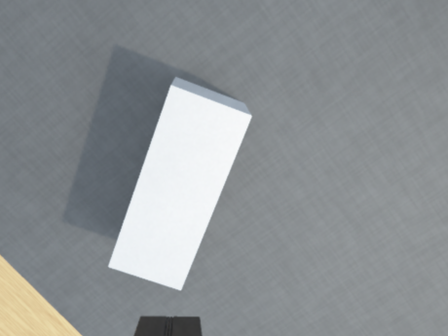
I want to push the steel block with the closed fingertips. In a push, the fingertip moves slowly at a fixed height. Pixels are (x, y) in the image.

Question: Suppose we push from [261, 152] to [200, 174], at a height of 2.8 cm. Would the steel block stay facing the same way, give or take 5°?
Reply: No
